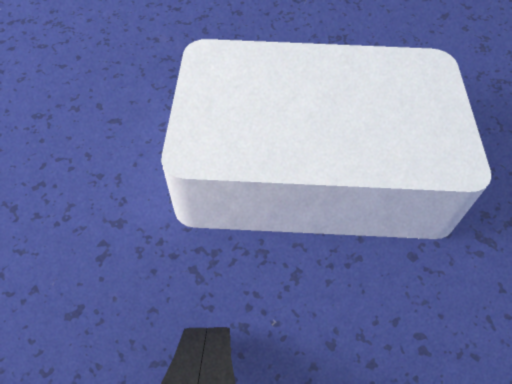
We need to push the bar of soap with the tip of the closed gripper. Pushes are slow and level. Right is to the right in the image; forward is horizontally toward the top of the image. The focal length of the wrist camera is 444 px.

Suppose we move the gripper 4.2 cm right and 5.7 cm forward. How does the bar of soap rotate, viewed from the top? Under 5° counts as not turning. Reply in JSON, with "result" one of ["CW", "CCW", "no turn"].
{"result": "CCW"}
